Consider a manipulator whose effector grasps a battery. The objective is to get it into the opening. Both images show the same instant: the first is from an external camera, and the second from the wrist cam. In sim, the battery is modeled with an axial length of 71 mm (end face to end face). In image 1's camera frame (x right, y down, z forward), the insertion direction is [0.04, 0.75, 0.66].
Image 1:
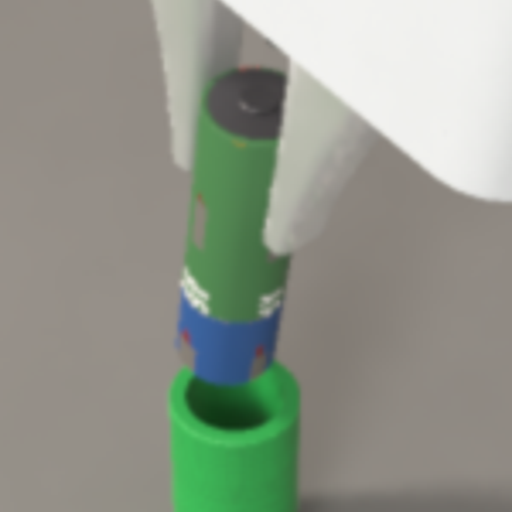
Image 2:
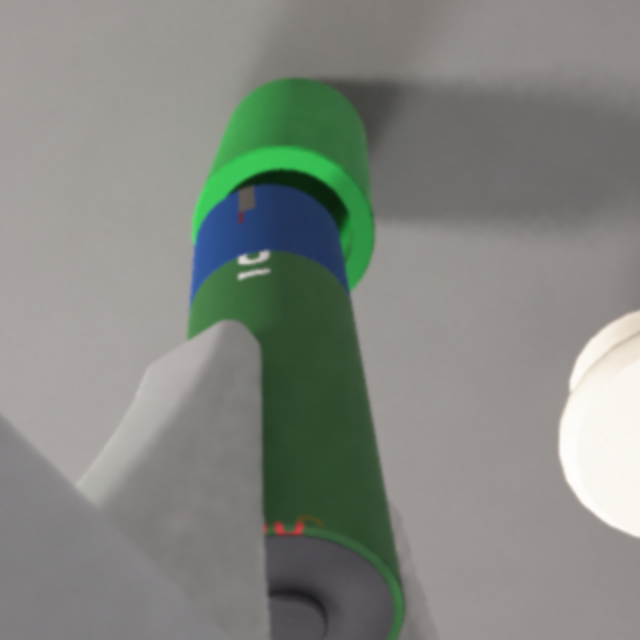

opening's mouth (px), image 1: (234, 394)
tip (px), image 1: (225, 346)
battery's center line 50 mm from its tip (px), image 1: (247, 180)
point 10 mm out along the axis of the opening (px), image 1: (234, 361)
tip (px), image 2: (267, 251)
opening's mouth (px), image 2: (283, 236)
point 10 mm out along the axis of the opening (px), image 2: (279, 259)
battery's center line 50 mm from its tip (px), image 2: (278, 472)
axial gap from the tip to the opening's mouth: 12.6 mm
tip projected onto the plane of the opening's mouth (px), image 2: (272, 223)
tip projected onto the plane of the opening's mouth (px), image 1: (226, 388)
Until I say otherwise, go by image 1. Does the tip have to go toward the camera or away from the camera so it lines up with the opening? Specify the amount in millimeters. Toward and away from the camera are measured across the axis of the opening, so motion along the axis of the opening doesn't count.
toward, 1.9 mm
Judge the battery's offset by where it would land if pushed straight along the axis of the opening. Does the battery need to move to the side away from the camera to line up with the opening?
No
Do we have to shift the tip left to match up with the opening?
no
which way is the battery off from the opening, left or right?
left
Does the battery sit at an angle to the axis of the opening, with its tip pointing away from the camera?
yes
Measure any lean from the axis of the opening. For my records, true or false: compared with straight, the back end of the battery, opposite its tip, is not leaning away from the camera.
True
